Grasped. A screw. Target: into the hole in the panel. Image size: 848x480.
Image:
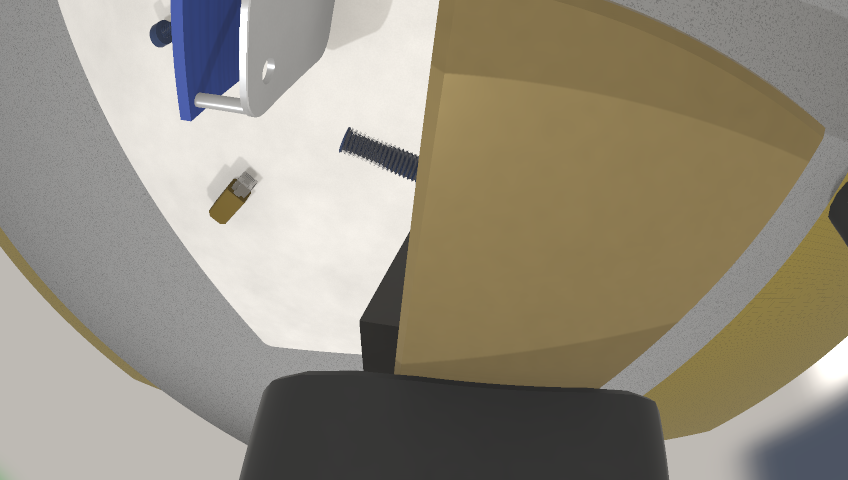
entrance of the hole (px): (268, 70)
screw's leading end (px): (343, 139)
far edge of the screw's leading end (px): (345, 138)
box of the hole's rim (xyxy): [262, 57, 274, 84]
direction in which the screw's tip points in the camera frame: [-0.91, -0.35, -0.24]

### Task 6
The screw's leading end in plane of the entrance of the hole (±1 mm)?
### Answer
no
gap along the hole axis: 3.26 cm
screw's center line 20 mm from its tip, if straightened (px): (413, 155)
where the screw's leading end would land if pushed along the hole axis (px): (239, 118)

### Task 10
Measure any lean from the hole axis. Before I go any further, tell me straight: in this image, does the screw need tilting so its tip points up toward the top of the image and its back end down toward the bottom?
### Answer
No

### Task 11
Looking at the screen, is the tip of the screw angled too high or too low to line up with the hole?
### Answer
Too high

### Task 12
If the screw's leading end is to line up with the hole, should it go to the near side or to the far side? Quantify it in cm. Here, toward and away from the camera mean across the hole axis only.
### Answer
far side, 1.38 cm

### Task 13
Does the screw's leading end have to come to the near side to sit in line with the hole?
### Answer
no
